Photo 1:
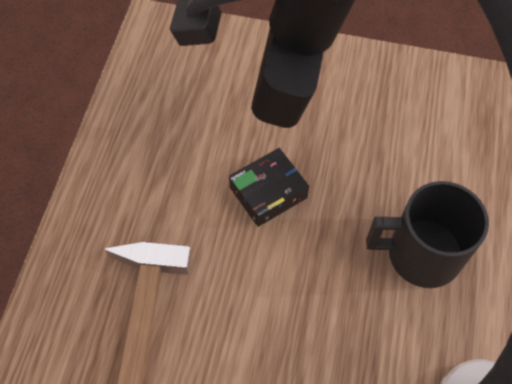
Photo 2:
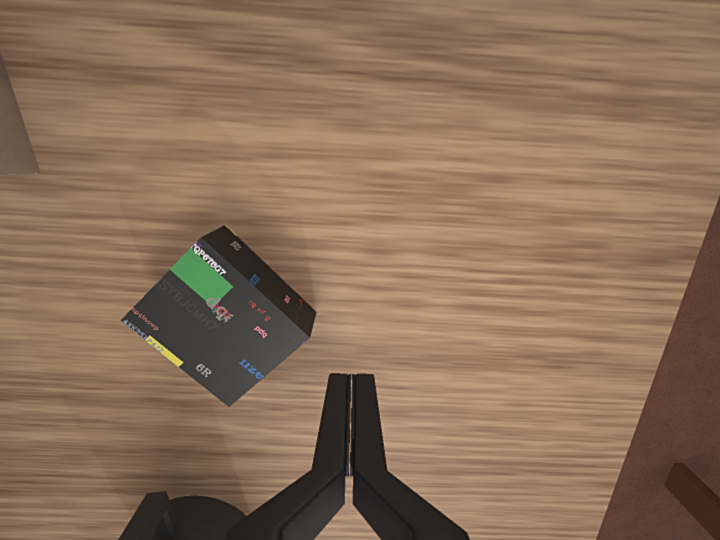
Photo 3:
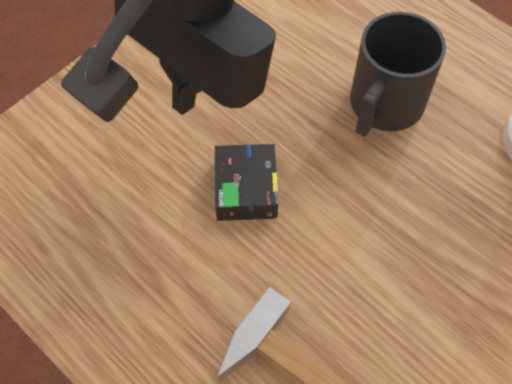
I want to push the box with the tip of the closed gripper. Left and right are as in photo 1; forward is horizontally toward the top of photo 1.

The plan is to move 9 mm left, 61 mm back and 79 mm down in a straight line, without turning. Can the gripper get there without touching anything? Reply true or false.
false
